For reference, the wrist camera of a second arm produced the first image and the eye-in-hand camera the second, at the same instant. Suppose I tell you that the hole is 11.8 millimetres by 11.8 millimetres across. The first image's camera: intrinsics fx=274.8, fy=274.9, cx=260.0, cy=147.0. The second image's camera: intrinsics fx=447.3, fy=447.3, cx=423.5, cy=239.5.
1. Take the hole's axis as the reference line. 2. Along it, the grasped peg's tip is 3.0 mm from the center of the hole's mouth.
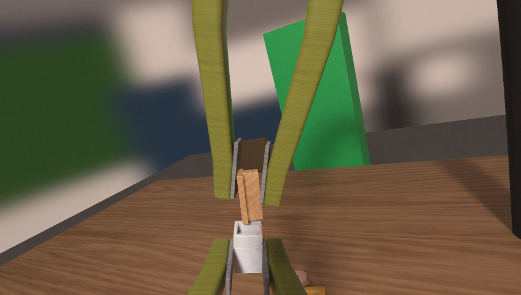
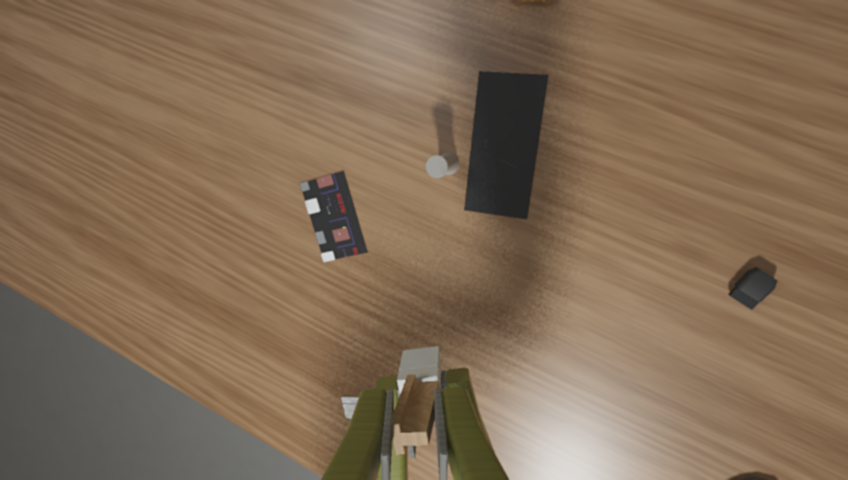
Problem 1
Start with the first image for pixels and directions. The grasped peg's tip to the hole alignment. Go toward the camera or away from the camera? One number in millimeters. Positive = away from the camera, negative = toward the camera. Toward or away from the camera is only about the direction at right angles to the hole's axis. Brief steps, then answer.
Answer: The first image: tip at (252, 218), hole at (248, 227)
The second image: tip at (424, 386), hole at (420, 395)
Let g be the gap along the axis, d the offset away from the first image's camera, and s the offset to the right in the first image
s ≈ 2.7 mm
In the first image it looks 5.3 mm out along the axis: 0.85 g + 0.53 d - 0.01 s = 5.3
In the second image it looks -3.2 mm out along the axis: 0.55 g - 0.81 d - 0.2 s = -3.2
Solving: g = 3.0 mm, d = 5.3 mm
Answer: -5.3
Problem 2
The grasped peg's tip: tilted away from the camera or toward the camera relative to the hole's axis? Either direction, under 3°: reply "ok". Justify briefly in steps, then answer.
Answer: Tip at (252, 218)
20 mm back along its center line: (249, 186)
If it were straight, that would be at (253, 186)
The difference has a component of 0.0 px toward the camera
At about 0.72 px/mm, that's 0.0 / 0.72 = 0.0 mm
Its back end leans asin(0.0 / 20) = 0° that way
Answer: ok
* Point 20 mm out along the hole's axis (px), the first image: (248, 195)
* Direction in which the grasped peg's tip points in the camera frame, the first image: [0.10, 0.96, 0.27]
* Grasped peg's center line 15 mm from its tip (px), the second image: (417, 411)
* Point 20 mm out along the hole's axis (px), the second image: (416, 429)
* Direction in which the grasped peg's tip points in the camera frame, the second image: [0.17, -0.26, 0.95]
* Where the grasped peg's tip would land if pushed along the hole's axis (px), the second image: (425, 382)
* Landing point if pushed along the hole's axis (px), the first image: (252, 222)
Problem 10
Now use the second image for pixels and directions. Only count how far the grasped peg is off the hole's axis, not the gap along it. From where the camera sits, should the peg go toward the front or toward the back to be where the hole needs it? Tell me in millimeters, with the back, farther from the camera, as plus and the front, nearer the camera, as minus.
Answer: +5.8 mm
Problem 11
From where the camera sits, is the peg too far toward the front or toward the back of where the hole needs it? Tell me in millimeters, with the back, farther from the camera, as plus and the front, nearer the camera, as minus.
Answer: -5.8 mm
